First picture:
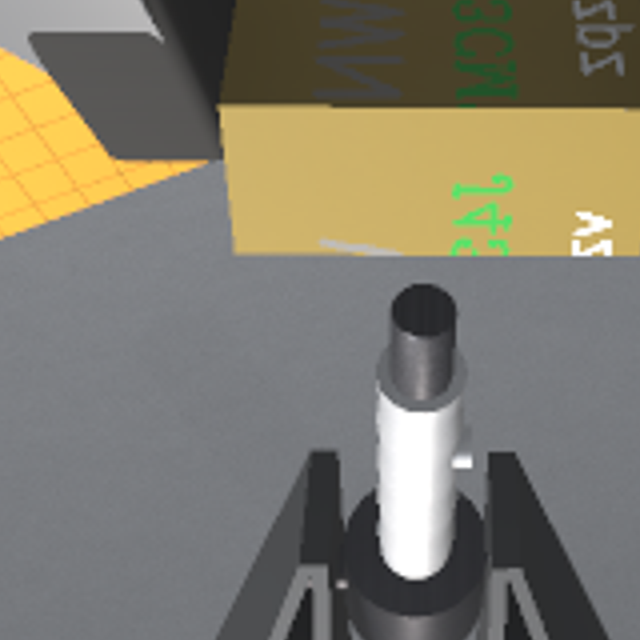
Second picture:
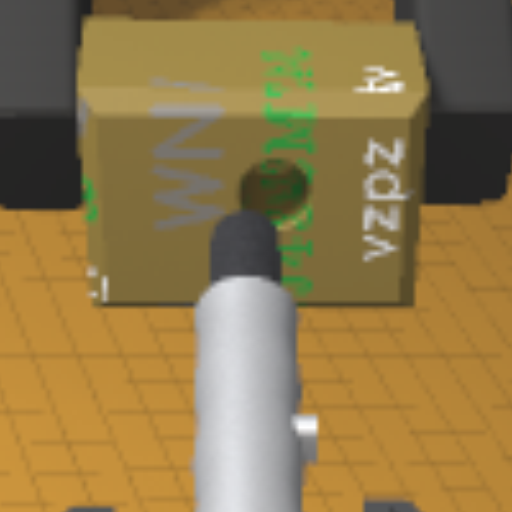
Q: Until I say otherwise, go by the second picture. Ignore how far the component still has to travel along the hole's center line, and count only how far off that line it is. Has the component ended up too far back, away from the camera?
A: No
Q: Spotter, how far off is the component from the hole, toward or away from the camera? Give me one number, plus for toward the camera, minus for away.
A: +2.5 mm
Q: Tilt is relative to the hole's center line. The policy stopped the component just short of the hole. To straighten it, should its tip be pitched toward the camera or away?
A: Its tip should be pitched away from the camera.
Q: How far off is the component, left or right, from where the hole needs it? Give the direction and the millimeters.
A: 2.7 mm left
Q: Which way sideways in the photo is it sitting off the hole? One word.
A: left
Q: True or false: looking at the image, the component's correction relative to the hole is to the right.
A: True
